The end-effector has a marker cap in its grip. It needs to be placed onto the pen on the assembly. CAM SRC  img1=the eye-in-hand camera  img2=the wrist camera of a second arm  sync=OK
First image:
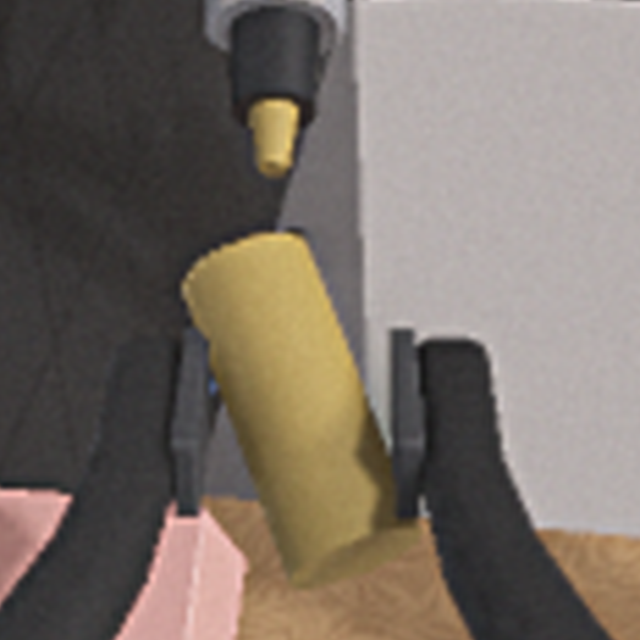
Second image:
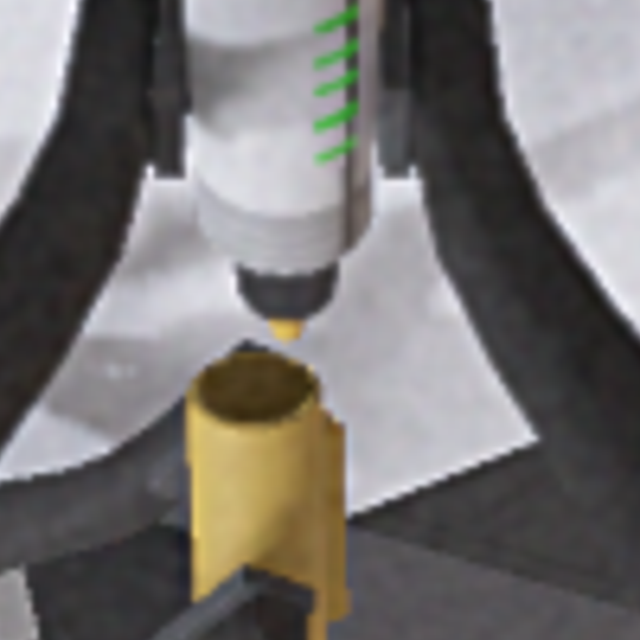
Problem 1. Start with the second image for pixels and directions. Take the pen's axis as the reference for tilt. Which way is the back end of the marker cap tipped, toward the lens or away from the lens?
Toward the lens
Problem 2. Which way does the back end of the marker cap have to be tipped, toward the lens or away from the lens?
Away from the lens
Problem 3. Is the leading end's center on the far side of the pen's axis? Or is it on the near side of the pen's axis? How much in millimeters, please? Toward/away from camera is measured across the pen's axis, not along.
far side, 2.5 mm
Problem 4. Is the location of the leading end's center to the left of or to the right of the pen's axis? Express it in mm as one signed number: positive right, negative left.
-3.1
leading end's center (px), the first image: (244, 266)
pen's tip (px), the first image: (273, 168)
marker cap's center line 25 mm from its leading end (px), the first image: (337, 510)
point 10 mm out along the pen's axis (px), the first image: (271, 261)
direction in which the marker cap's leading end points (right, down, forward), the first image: [-0.34, -0.85, 0.41]
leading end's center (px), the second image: (254, 387)
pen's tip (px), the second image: (287, 327)
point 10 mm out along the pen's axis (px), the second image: (289, 395)
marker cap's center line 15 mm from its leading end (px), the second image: (258, 523)
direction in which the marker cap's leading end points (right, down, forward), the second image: [-0.02, -0.94, -0.34]
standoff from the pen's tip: 12.1 mm
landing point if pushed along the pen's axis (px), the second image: (251, 305)
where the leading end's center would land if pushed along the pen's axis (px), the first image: (247, 153)
